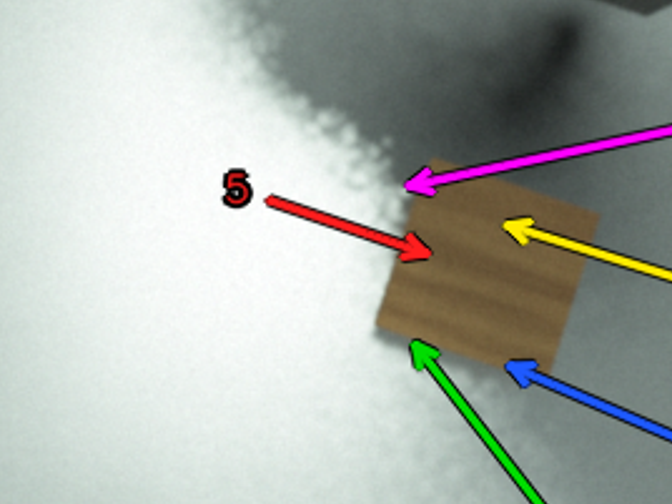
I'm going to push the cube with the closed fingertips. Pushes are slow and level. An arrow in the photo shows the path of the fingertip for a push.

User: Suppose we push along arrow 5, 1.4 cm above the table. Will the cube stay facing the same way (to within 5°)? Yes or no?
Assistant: Yes
